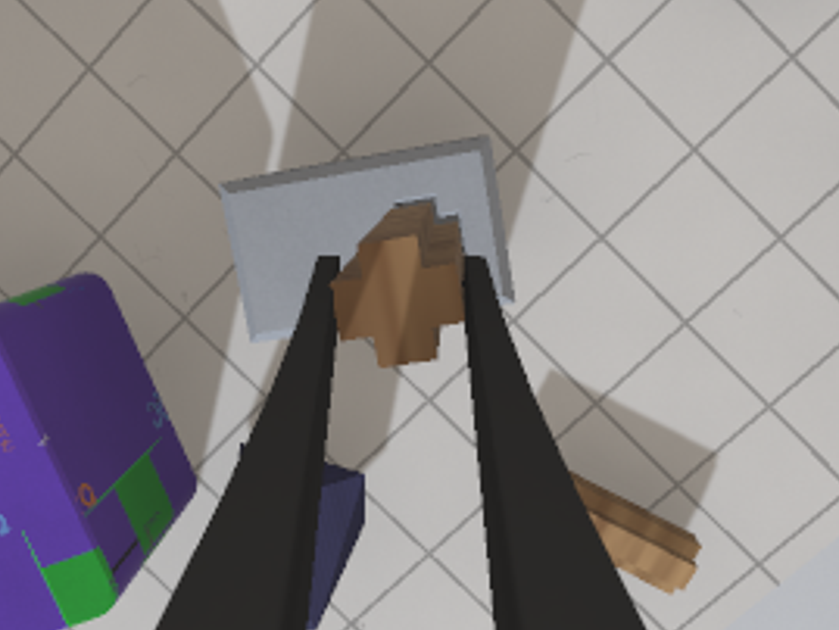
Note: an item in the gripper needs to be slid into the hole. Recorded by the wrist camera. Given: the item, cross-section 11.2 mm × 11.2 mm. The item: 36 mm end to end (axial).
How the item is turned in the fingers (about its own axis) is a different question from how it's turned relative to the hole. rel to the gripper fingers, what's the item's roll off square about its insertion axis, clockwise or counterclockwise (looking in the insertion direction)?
counterclockwise
